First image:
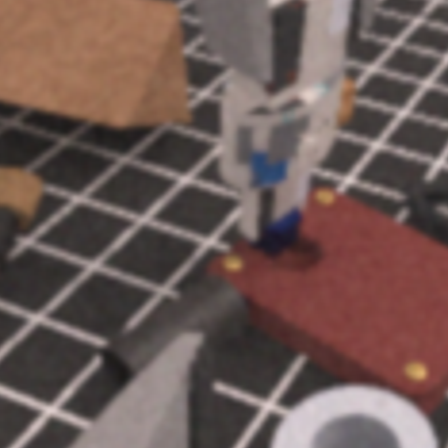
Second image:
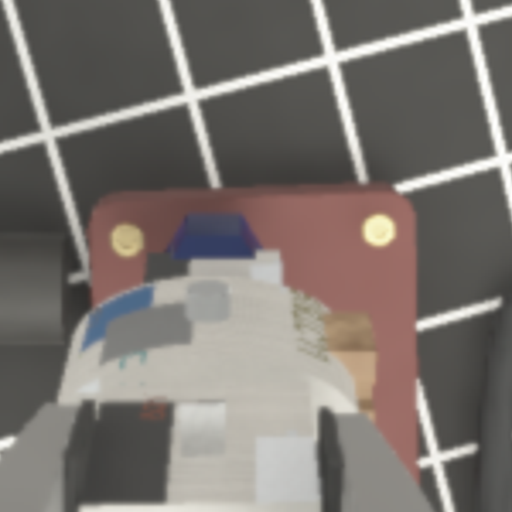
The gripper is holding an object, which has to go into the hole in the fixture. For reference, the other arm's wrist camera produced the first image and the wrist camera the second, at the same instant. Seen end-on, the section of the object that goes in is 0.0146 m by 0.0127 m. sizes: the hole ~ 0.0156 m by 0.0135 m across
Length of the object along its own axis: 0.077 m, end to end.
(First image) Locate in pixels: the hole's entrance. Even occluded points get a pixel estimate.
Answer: (294, 251)
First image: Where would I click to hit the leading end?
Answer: (270, 234)
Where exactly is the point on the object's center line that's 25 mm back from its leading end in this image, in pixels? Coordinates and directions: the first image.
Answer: (277, 166)
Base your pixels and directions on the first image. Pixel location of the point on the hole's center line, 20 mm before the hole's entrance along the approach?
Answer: (292, 190)
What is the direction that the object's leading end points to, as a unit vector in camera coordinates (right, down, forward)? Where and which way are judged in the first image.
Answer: [-0.20, 0.66, 0.72]
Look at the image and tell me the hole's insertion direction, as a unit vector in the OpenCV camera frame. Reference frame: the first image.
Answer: [-0.08, 0.77, 0.63]
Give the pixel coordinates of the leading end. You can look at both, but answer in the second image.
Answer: (215, 253)
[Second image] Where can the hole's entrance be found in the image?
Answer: (228, 291)
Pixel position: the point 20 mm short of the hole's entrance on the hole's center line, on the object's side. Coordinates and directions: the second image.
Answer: (233, 324)
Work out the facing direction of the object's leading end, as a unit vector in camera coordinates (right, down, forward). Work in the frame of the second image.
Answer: [-0.08, -0.34, 0.94]
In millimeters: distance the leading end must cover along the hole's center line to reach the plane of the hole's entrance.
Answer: 3.4 mm
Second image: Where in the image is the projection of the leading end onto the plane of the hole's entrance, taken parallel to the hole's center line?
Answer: (214, 249)
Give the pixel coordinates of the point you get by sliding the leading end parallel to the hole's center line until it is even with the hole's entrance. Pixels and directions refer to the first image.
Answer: (271, 244)
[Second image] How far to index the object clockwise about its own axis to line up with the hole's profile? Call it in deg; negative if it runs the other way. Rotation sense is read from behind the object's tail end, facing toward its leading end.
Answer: -2
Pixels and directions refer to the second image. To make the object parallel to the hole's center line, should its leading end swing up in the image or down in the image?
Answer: Down
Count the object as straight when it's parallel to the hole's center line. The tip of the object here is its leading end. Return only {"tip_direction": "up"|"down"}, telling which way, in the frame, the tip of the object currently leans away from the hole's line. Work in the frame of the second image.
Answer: {"tip_direction": "up"}
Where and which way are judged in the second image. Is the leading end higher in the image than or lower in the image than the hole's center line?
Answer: Higher
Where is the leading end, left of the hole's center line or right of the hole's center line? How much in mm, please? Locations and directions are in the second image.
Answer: 1.8 mm left
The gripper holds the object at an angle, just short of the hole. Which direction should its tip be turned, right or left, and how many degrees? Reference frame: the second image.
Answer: Left, 2 degrees
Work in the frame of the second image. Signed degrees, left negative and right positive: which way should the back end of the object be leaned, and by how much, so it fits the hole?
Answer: +2°
